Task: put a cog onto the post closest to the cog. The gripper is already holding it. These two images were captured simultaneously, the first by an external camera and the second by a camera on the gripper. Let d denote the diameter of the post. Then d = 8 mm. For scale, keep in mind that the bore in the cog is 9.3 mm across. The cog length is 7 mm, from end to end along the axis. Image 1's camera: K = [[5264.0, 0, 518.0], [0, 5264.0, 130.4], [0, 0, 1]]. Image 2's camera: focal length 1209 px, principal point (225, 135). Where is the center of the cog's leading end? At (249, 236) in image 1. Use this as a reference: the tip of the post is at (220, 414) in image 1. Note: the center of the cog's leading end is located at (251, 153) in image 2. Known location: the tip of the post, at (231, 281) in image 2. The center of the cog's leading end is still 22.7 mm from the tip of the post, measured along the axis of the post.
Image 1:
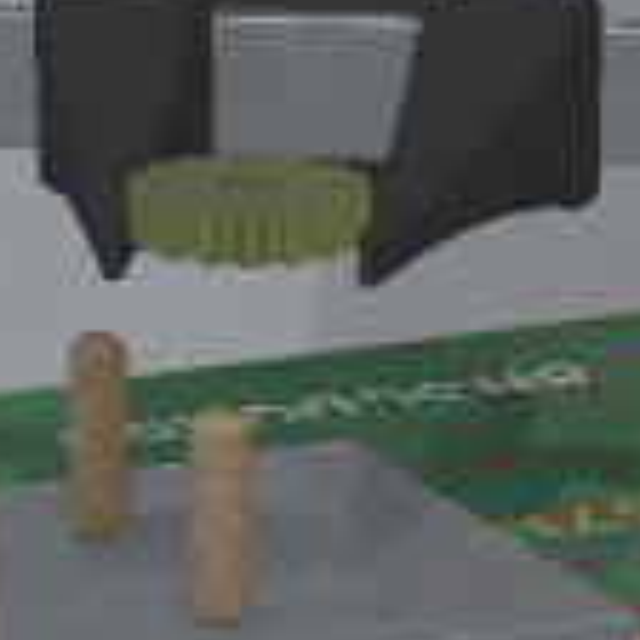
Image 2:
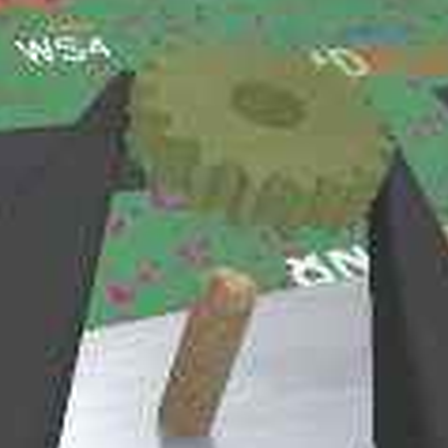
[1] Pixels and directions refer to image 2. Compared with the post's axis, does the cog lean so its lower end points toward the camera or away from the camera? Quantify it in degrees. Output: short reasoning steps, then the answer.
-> If it were straight, the cog would be seen about 56° from end-on
It's seen about 56° from end-on
Its top leans 56 - 56 = 0°
Answer: 0°
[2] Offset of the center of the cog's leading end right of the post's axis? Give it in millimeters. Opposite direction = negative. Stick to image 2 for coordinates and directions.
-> -2.6
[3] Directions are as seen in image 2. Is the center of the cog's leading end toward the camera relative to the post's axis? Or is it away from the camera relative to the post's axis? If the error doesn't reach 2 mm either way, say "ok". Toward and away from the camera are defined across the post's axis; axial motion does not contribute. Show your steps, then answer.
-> Image 2: lower end at (251, 153), post at (231, 281)
Image 1: lower end at (249, 236), post at (220, 414)
Let g be the gap along the axis, d the offset away from image 2's camera, and s the offset to the right in image 2
s ≈ -2.6 mm
In image 2 it looks 14.8 mm out along the axis: 0.76 g + 0.65 d + 0.01 s = 14.8
In image 1 it looks 22.5 mm out along the axis: 0.96 g - 0.28 d + 0.08 s = 22.5
Solving: g = 22.6 mm, d = -3.6 mm
Answer: toward
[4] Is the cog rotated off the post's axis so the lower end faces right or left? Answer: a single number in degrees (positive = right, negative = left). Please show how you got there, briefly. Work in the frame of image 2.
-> Lower end at (251, 153)
10 mm back along its center line: (274, 83)
If it were straight, that would be at (274, 83)
The difference has a component of 0.3 px right
At about 8.92 px/mm, that's 0.3 / 8.92 = 0.0 mm
Its top leans asin(0.0 / 10) = 0° that way
Answer: 0
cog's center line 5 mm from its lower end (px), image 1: (248, 198)
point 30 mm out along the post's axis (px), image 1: (221, 186)
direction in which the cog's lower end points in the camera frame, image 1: [-0.01, 0.97, 0.25]
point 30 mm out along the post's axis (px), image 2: (295, 93)
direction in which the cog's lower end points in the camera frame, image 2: [-0.25, 0.80, 0.55]
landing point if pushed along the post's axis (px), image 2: (205, 293)
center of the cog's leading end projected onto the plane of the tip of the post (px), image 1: (248, 407)
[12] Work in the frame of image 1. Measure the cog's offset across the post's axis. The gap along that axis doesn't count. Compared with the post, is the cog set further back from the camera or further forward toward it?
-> Further back
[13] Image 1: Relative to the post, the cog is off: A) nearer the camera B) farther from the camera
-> B
